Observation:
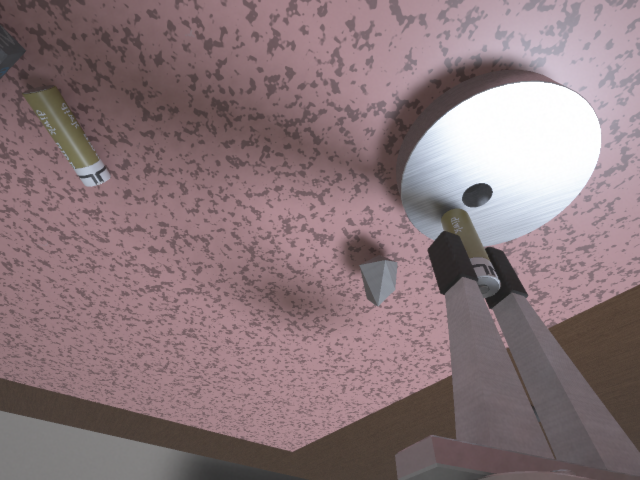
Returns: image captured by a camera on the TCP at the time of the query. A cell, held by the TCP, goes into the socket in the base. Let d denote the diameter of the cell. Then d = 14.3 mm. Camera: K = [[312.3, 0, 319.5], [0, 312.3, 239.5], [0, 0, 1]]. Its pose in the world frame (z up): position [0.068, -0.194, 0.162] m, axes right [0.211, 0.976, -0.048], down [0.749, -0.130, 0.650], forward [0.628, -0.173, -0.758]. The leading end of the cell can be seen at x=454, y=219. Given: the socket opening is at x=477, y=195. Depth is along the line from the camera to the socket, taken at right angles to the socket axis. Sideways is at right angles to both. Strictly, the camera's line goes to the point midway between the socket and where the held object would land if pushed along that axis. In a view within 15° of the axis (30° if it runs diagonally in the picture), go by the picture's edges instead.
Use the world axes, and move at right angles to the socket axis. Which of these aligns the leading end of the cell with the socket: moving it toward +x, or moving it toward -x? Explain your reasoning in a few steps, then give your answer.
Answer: Move to the right ≈ 14.9 mm, along [-0.41, 0.91, 0.00]
Move further from the camera ≈ -5.4 mm, along [0.91, 0.41, 0.00]
x: 14.9 × -0.41 + -5.4 × 0.91 = -11.0 mm
Answer: -x
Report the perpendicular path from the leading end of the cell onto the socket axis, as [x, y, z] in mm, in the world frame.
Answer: [-11.1, 11.3, 0.0]
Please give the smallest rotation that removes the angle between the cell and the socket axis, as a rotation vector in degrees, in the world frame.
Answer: [-3, 2, 0]
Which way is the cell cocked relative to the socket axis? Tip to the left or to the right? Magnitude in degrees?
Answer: Right, 2°
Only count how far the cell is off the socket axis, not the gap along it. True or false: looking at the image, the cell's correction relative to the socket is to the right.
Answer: True
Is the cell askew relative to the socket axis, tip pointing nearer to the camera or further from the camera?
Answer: Further
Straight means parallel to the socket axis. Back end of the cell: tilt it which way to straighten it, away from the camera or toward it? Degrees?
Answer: Away from the camera, 3°
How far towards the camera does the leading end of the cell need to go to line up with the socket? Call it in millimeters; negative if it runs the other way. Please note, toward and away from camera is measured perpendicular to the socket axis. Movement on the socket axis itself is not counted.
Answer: 5.4
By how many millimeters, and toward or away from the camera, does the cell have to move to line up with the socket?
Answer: 5.4 mm toward the camera.
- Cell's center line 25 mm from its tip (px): x=466, y=249
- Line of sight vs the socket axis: 39°
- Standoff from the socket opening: 3.1 mm
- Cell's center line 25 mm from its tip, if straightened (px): x=469, y=250
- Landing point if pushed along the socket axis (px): x=453, y=215
